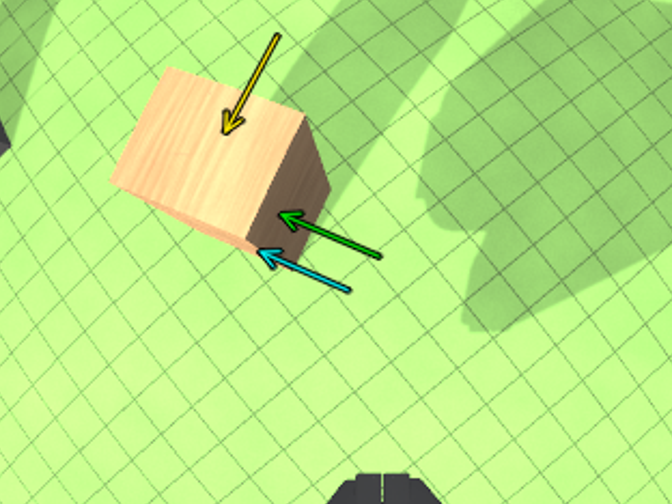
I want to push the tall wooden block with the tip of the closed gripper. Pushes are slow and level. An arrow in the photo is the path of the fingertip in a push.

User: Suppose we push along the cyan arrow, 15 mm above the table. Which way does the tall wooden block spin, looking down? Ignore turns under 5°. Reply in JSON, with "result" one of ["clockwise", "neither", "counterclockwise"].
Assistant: {"result": "clockwise"}
